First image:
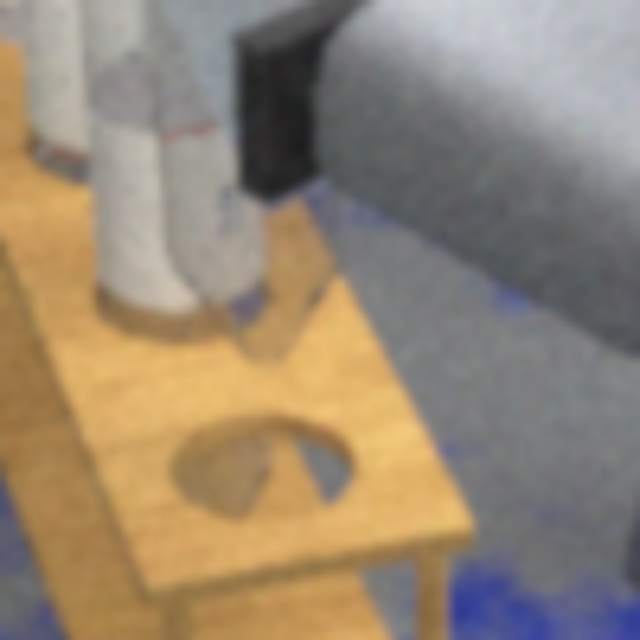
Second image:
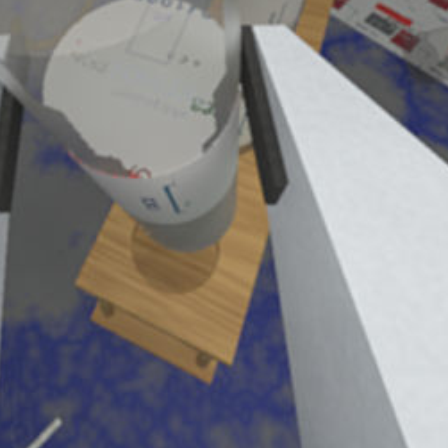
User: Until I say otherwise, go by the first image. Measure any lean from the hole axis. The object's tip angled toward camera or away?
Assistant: away

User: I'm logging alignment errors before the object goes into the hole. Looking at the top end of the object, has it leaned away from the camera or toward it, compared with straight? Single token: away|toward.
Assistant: toward

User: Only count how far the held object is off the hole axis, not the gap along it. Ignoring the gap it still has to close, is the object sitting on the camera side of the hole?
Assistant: No

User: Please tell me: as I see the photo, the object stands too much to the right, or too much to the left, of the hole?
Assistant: Too much to the right

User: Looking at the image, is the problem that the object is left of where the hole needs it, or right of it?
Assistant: It's right of it.
